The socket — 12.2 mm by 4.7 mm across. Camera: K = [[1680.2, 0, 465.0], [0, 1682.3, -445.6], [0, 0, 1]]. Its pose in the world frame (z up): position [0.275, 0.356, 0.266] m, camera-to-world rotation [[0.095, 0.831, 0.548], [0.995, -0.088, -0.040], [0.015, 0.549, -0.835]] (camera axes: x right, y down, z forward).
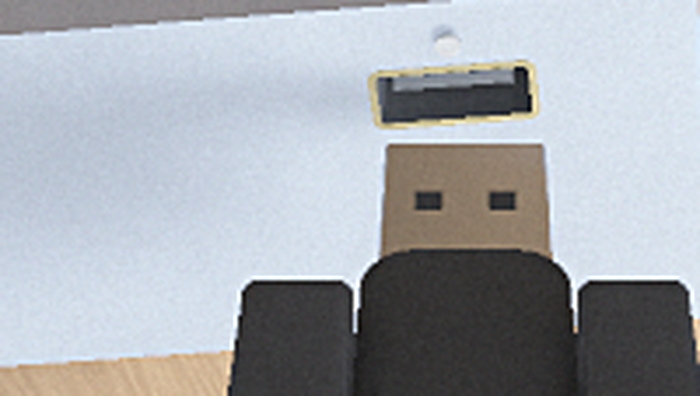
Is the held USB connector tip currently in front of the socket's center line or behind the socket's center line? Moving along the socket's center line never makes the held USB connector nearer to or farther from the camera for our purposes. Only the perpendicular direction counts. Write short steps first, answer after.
Tip at (465, 164), socket at (454, 95)
Gap along the axis ≈ 8.4 mm
Pushed straight in, it lands at (465, 88)
Its miss has a component of 7.3 px toward the viewer
Scale that way ≈ 9.92 px/mm
Offset = 7.3 / 9.92 = 0.7 mm
Answer: in front
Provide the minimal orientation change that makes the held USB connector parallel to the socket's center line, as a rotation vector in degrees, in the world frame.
[0, -1, 0]
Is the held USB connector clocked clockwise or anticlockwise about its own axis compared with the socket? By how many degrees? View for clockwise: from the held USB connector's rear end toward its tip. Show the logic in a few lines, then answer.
Across its tip, its midline runs from (385, 164) to (545, 164)
Matched to the socket, that would run from (386, 170) to (545, 158)
So it's rolled about 6° clockwise
Answer: 6° clockwise
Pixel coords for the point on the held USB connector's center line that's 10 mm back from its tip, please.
(465, 272)
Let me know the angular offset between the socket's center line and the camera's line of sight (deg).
41
